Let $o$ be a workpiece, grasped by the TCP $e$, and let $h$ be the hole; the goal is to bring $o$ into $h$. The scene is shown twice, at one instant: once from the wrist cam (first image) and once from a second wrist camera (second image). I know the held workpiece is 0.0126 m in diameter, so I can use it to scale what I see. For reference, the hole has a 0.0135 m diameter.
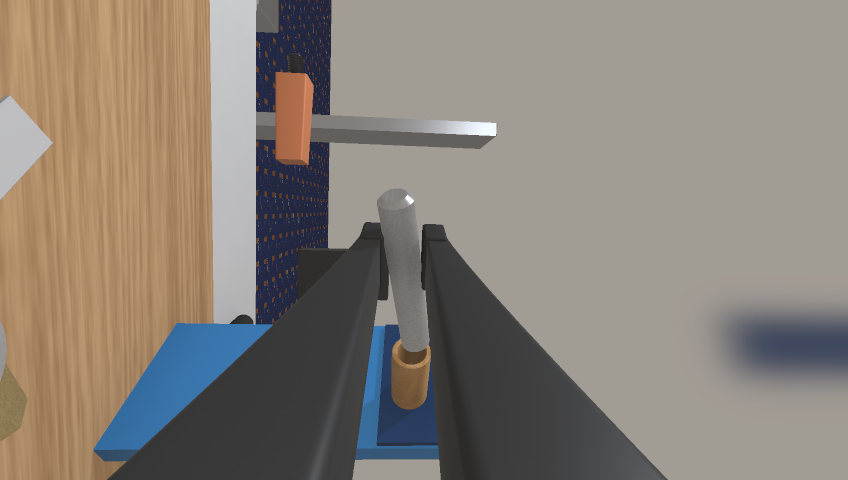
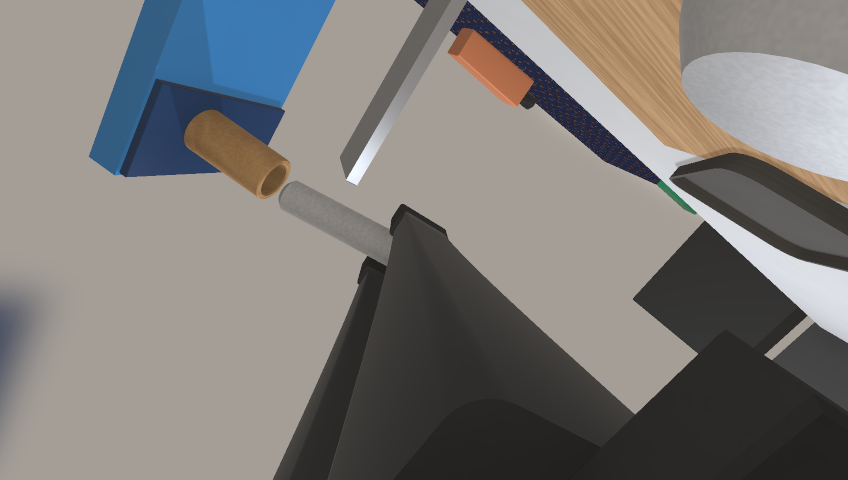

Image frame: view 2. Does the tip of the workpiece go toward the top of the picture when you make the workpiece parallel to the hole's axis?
yes

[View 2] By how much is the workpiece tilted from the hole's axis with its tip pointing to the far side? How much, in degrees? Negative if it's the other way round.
3

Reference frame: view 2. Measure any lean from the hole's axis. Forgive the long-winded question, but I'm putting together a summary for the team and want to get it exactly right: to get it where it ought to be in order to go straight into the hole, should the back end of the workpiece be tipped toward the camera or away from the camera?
Away
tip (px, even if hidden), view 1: (415, 343)
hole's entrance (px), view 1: (411, 351)
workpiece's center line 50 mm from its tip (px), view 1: (403, 257)
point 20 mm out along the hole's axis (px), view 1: (413, 321)
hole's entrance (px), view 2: (275, 180)
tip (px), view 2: (285, 193)
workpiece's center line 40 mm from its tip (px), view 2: (377, 241)
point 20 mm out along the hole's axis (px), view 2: (317, 210)
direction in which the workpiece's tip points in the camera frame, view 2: [-0.88, -0.46, 0.07]
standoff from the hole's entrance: 6.2 mm
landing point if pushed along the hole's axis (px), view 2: (272, 183)
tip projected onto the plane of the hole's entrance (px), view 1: (415, 351)
